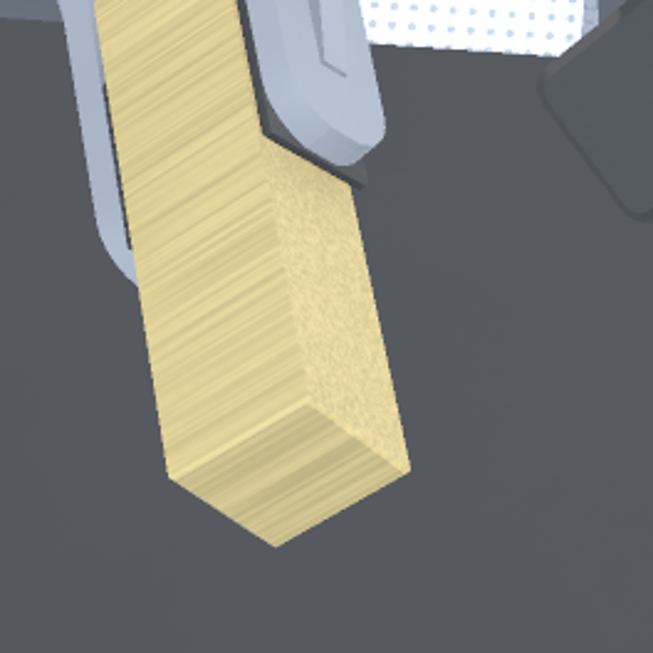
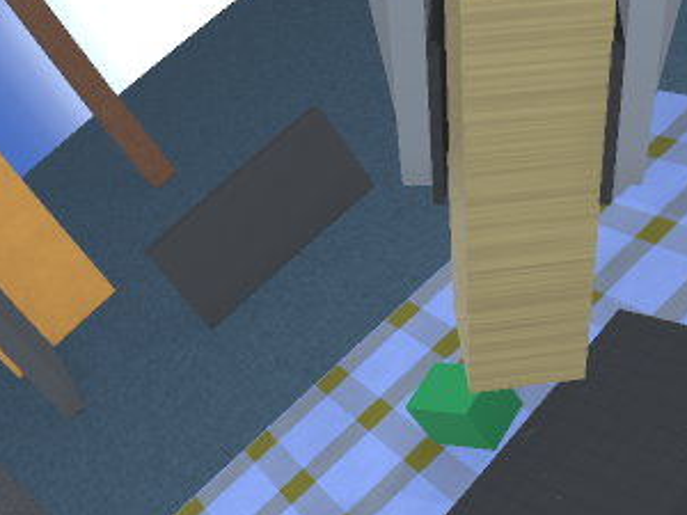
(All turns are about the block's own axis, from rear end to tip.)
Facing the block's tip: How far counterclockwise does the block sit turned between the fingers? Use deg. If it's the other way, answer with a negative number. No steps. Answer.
-9.4
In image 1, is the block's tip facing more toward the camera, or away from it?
toward
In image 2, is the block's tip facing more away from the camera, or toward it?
away
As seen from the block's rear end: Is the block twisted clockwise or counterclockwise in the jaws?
counterclockwise
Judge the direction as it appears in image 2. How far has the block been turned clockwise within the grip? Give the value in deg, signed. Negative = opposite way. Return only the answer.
-9.4
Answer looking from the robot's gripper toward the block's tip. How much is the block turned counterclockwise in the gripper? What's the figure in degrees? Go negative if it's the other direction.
9.4
